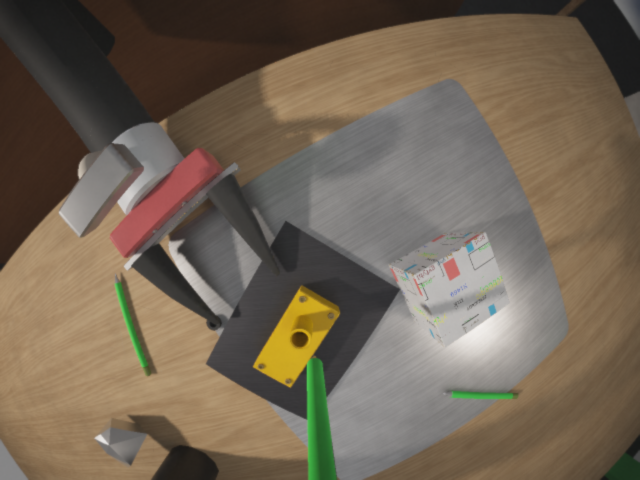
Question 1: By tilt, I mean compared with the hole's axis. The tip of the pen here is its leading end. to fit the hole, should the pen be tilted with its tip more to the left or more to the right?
right
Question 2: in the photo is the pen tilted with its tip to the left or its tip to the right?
left
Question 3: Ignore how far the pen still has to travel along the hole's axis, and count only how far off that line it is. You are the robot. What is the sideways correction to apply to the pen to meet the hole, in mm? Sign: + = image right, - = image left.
-10.0 mm
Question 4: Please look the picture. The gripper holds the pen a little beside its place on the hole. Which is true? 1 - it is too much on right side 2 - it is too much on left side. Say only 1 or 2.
1
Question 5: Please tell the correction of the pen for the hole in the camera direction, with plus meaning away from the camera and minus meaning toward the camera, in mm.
+5.6 mm
